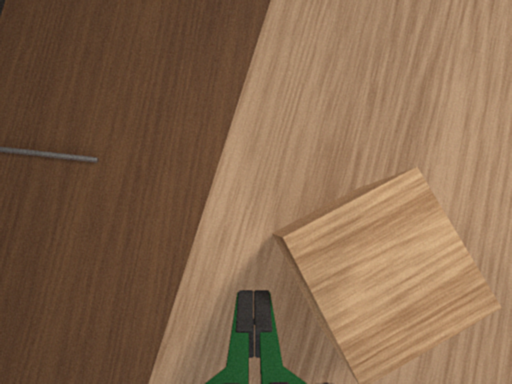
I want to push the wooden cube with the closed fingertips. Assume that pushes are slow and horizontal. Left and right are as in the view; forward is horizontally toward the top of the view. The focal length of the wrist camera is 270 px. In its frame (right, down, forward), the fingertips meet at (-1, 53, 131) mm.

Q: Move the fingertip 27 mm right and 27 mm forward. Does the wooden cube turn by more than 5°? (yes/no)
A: yes

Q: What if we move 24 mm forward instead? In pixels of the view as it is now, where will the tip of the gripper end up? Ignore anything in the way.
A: (253, 251)

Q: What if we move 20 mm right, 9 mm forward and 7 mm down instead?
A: (292, 280)

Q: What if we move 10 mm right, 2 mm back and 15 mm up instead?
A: (278, 316)

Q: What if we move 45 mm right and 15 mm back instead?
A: (348, 334)

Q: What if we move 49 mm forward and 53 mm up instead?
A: (254, 186)
